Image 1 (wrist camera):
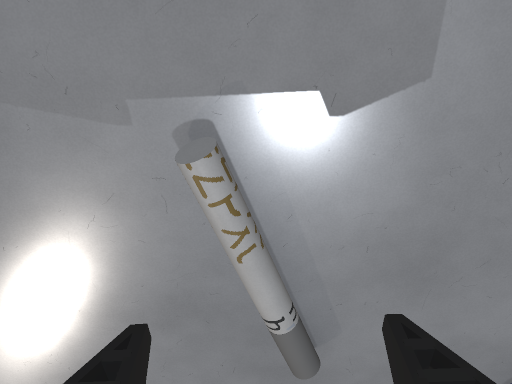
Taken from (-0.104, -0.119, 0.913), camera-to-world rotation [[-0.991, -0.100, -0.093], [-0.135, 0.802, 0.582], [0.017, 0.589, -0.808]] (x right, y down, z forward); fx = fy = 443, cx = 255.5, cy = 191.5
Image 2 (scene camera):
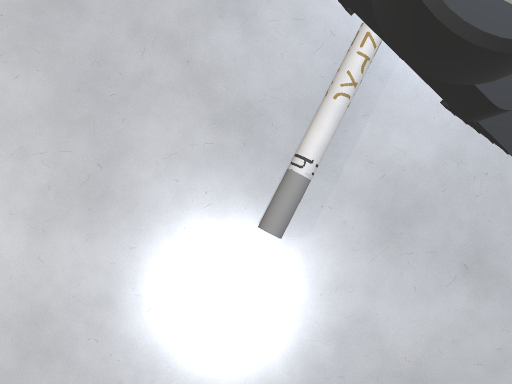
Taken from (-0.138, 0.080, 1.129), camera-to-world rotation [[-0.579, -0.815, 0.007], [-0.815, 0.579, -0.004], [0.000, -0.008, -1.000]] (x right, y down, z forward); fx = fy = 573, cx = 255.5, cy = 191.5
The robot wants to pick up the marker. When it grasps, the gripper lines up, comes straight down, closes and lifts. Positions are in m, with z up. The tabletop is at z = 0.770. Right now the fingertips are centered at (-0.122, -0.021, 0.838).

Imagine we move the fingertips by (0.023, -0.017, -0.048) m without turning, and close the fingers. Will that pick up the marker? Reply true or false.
false

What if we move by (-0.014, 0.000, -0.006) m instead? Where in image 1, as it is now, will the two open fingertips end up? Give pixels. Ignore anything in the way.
(201, 317) and (424, 308)

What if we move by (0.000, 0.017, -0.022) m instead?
(161, 306) and (351, 298)

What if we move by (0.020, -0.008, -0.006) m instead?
(79, 288) and (315, 278)
